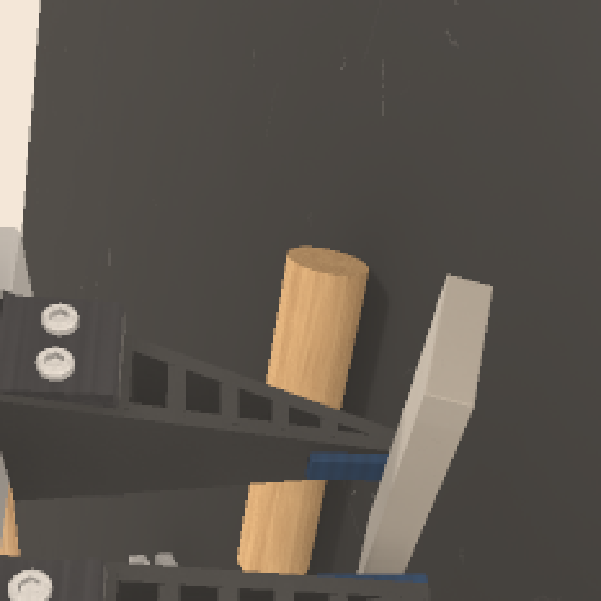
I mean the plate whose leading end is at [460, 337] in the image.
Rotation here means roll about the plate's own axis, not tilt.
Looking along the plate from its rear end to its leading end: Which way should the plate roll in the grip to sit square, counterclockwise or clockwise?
Clockwise
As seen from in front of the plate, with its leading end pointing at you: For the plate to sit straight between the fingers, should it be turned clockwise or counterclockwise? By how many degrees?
Counterclockwise, 14°
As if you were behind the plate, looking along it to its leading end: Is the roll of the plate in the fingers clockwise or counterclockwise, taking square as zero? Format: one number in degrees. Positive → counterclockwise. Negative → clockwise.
+14
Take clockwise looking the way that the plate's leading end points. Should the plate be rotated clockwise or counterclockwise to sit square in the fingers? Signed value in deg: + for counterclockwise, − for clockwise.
-14
